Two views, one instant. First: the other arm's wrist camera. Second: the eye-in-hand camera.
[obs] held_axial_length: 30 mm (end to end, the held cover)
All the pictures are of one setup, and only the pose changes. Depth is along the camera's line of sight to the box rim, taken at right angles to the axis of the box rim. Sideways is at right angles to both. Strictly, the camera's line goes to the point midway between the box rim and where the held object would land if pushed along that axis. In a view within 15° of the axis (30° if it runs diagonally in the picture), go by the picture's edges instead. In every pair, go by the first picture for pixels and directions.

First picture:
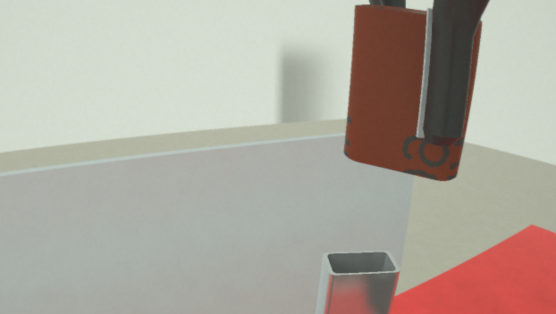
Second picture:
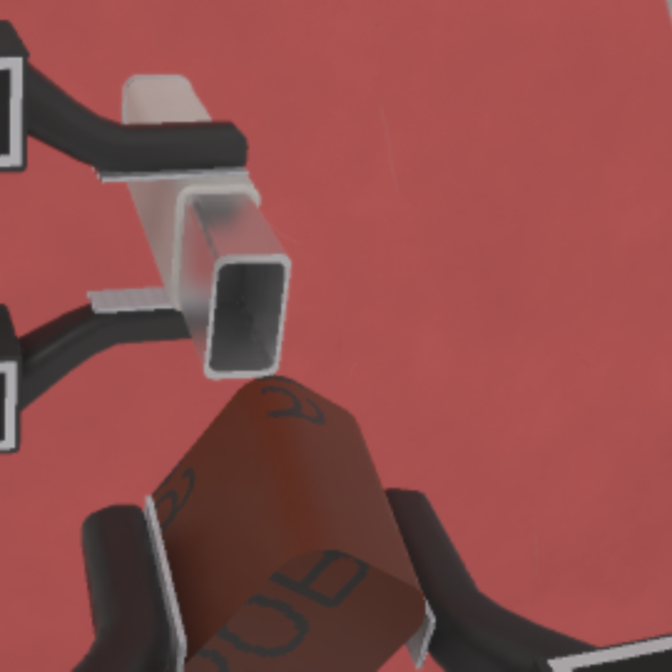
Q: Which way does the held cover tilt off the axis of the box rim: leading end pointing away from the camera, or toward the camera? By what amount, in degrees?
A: away, 5°
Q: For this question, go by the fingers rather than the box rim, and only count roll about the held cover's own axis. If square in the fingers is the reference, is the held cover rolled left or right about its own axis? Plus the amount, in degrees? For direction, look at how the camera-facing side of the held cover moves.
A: left, 31°
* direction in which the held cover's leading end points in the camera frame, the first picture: [0.00, 0.90, 0.44]
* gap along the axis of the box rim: 29 mm

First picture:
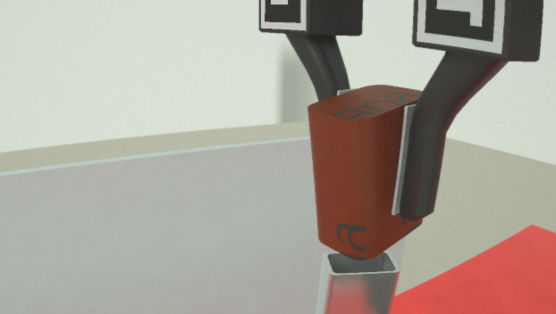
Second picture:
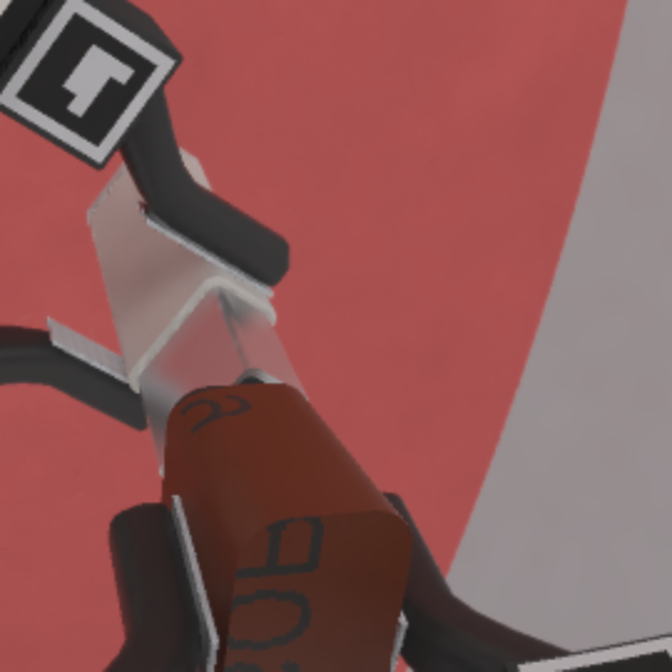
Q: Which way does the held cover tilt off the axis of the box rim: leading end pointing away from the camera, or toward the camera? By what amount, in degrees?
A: away, 6°
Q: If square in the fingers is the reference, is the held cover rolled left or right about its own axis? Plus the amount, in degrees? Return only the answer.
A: 0°
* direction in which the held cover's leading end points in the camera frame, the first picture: [0.15, 0.90, 0.40]
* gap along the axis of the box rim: 11 mm
